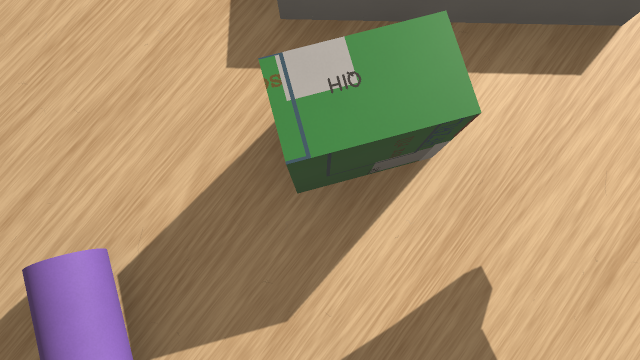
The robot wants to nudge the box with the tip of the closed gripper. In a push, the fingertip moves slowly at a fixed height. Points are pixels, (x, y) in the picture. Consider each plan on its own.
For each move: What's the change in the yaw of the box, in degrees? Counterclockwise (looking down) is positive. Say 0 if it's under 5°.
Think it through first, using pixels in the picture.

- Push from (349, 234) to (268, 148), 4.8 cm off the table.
Center of mass: (360, 116)
Looking along the push, its line passes 3.9 cm left of the center of mass.
Pushing on the left turns it clockwise.
Answer: -33

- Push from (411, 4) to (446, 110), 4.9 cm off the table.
Center of mass: (360, 116)
Looking along the push, its line passes 3.1 cm left of the center of mass.
Pushing on the left turns it clockwise.
Answer: -49

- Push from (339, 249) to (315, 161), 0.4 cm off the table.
Center of mass: (360, 116)
Looking along the push, its line passes 2.2 cm left of the center of mass.
Pushing on the left turns it clockwise.
Answer: -13
